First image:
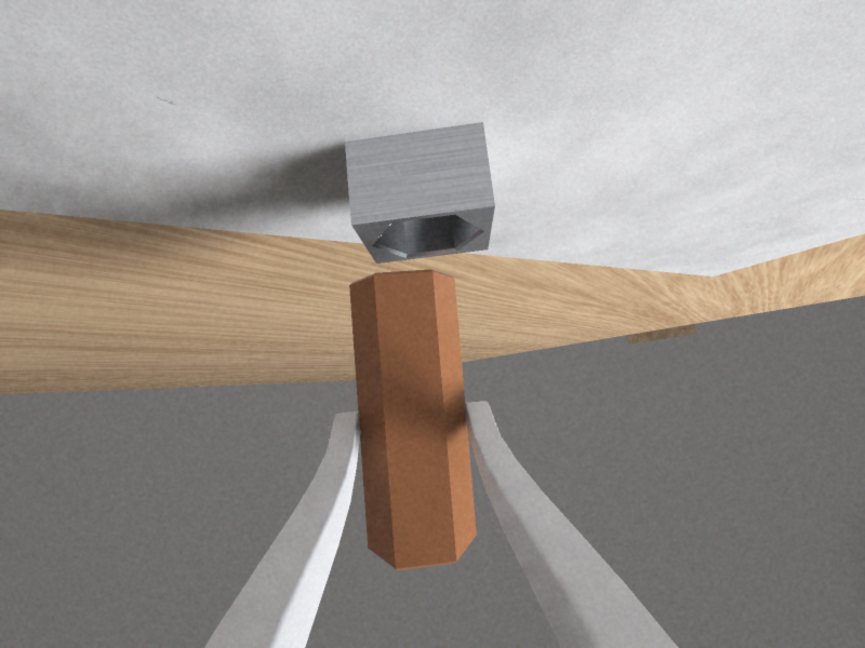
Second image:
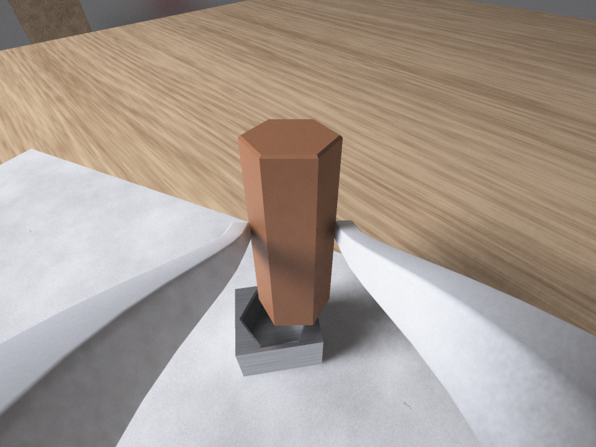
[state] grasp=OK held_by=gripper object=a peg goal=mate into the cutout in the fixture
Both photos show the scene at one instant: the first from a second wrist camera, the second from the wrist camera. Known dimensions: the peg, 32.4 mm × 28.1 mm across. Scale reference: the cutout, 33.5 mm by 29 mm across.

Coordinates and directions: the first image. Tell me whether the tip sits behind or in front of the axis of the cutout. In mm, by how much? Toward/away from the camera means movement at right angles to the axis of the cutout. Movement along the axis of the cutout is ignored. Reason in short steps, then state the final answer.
The first image: tip at (402, 279), cutout at (427, 238)
The second image: tip at (294, 299), cutout at (276, 313)
Let g be the gap along the axis, d the offset away from the first image's camera, and s the offset to the right in the first image
s ≈ -9.2 mm
In the first image it looks 11.2 mm out along the axis: 0.93 g + 0.36 d + 0.01 s = 11.2
In the second image it looks 4.7 mm out along the axis: 0.49 g + 0.87 d + 0.1 s = 4.7
Solving: g = 12.3 mm, d = -0.5 mm
=> In front, 0.5 mm

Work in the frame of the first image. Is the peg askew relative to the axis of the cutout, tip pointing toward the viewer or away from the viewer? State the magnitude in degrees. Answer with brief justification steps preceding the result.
If it were straight, the peg would be seen about 74° from end-on
It's seen about 81° from end-on
Its rear end leans 81 - 74 = 7° away from the viewer, so its tip points toward the viewer
=> Toward, 7°

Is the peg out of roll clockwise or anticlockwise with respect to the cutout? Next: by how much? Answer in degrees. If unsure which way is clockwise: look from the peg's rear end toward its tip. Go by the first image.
Clockwise, 8°
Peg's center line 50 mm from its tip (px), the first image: (415, 443)
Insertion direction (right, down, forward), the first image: [-0.11, -0.98, 0.18]
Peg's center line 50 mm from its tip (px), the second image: (292, 212)
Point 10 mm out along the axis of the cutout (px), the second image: (274, 303)
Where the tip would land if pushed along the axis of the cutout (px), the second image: (294, 313)
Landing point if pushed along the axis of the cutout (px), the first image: (398, 241)

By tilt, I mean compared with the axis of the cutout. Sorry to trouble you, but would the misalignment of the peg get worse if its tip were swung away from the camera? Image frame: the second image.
No

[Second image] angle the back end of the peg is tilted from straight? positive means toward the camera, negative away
-7°
